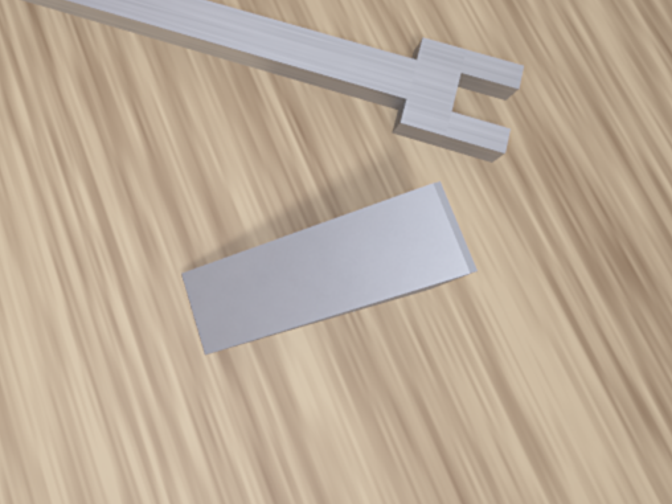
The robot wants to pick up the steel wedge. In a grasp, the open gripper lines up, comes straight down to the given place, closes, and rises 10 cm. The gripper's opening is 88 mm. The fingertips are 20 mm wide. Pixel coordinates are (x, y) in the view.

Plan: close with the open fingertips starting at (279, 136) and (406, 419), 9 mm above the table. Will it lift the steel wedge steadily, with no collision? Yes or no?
Yes
